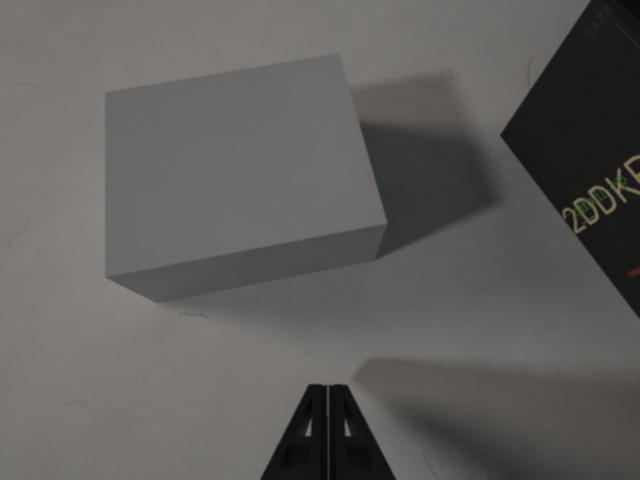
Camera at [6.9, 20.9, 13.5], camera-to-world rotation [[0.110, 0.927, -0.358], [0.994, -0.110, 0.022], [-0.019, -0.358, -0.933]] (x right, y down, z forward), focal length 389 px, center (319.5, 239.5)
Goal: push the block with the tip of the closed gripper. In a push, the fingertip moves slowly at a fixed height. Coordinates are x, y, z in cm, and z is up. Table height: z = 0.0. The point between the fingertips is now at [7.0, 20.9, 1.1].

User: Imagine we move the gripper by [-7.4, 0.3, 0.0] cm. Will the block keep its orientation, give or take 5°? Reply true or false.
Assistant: false
